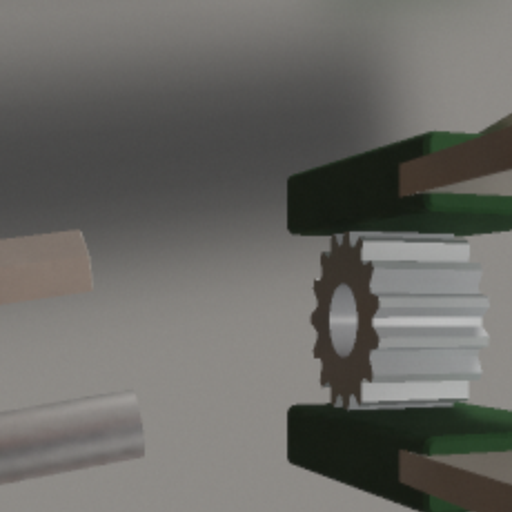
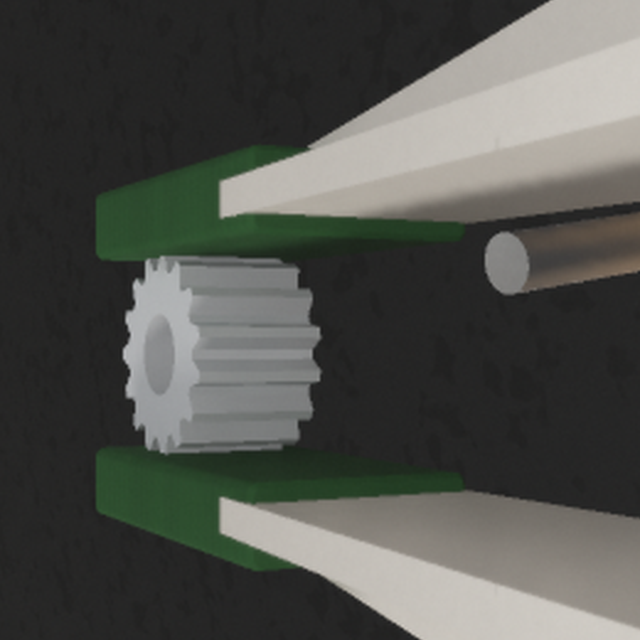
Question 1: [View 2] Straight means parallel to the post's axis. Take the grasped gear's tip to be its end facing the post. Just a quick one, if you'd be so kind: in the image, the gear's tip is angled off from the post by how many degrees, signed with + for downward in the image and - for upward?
+9°
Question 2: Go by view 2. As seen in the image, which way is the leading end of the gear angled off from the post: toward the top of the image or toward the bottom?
bottom
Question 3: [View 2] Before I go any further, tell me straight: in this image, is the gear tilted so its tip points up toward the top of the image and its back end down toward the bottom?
No
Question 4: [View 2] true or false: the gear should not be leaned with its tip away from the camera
false
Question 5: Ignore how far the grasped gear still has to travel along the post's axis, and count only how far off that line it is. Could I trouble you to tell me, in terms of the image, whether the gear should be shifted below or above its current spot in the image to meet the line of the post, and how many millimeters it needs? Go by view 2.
Above, 6 mm
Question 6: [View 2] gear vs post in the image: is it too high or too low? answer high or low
low
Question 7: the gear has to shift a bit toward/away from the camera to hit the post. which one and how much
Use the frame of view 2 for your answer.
toward, 11 mm
